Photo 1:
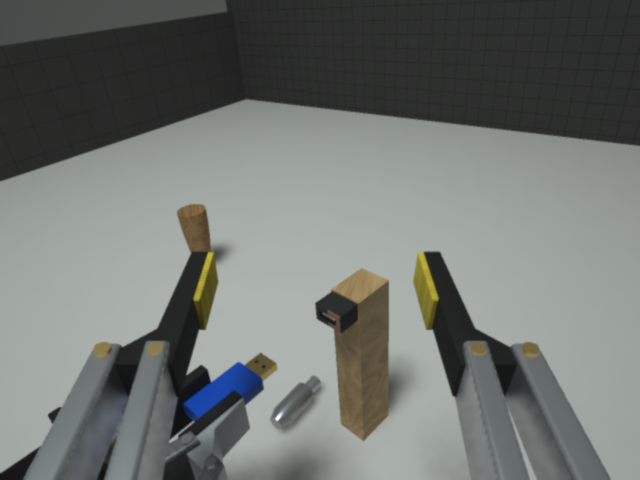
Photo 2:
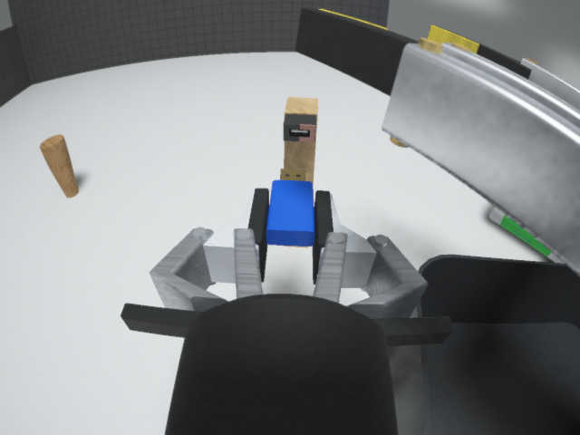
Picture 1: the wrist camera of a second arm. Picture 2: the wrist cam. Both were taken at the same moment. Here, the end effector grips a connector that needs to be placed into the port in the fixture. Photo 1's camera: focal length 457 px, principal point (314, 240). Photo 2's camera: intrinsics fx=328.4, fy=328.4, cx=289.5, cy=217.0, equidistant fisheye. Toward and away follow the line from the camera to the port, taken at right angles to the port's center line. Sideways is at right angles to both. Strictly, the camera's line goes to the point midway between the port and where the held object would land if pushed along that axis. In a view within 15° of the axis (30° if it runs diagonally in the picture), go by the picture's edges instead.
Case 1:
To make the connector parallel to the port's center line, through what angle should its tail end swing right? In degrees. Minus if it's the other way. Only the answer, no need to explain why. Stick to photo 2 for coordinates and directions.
-2.7
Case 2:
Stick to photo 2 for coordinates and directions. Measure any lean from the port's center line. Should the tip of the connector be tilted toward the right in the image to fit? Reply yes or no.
yes
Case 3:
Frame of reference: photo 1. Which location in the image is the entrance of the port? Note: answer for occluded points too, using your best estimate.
(327, 318)
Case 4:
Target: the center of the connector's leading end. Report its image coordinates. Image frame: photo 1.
(269, 360)
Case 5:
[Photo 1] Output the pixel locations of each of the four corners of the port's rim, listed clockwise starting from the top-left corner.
(319, 310), (335, 319), (336, 326), (319, 317)
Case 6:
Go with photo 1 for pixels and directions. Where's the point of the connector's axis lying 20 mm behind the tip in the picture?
(238, 385)
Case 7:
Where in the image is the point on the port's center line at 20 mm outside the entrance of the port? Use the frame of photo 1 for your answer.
(302, 337)
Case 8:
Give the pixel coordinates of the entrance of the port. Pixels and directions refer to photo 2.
(299, 133)
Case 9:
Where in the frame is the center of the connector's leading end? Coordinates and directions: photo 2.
(293, 172)
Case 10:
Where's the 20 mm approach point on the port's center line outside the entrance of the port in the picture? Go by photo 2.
(297, 149)
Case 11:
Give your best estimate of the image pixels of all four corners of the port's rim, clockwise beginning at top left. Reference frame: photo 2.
(288, 129), (310, 130), (309, 137), (288, 136)
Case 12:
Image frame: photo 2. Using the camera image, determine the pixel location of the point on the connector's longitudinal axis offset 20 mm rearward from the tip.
(291, 198)
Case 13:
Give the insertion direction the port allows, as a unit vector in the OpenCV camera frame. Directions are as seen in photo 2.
[0.08, -0.66, 0.75]
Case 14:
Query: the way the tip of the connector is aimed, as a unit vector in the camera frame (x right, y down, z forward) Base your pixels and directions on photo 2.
[0.03, -0.67, 0.75]
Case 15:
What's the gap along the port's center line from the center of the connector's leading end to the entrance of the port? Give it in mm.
42.5 mm
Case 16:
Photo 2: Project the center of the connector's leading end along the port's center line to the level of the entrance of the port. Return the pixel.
(298, 133)
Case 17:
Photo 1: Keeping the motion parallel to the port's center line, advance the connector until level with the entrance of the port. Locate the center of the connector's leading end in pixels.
(326, 317)
